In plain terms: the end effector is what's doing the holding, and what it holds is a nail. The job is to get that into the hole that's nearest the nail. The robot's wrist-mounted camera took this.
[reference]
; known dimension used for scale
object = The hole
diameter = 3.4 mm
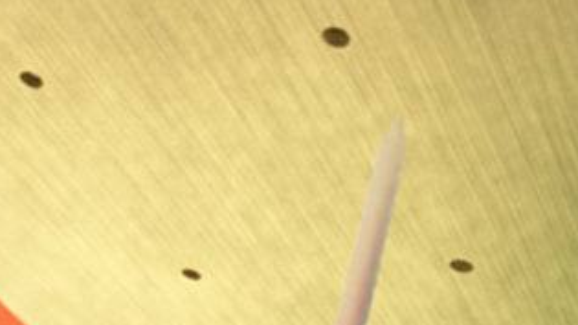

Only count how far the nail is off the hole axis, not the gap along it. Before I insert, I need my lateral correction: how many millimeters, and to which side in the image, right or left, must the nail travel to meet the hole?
9 mm, left
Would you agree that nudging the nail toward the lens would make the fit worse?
Yes
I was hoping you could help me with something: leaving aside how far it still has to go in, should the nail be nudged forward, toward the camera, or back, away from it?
back
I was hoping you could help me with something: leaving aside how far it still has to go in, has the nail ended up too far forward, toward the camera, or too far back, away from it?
forward
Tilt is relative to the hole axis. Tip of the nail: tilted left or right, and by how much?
Left by 2°
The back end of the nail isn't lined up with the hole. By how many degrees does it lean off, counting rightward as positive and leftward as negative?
+2°
